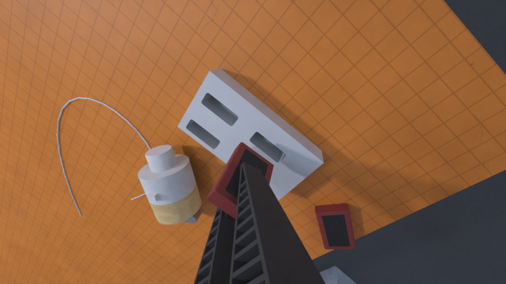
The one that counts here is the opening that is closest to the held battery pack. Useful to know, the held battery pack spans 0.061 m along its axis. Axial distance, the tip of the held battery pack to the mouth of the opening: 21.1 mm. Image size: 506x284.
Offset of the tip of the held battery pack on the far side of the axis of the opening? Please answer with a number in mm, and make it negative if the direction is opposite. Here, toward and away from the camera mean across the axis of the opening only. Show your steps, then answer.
Tip at (254, 157), opening at (267, 147)
Gap along the axis ≈ 21.1 mm
Pushed straight in, it lands at (258, 147)
Its miss has a component of 3.2 px away from the camera
Scale that way ≈ 0.88 px/mm
Offset = 3.2 / 0.88 = 3.6 mm
=> +3.6
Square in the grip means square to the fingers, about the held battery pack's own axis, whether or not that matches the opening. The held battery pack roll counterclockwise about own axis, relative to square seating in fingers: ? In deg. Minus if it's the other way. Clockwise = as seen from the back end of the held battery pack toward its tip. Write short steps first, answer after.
Across its tip, its midline runs from (237, 145) to (270, 169)
Square in the fingers, that would run from (237, 145) to (270, 169)
So it's rolled about 0°
=> 0
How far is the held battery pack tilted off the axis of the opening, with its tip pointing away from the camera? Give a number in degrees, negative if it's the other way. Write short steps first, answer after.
If it were straight, the held battery pack would be seen about 32° from end-on
It's seen about 38° from end-on
Its back end leans 38 - 32 = 6° away from the camera, so its tip points towards the camera
=> -6
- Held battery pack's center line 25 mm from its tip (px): (247, 175)
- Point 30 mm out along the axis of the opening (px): (262, 162)
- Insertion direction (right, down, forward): [0.22, -0.41, 0.88]
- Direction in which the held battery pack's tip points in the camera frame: [0.23, -0.51, 0.83]
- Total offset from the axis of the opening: 9.0 mm
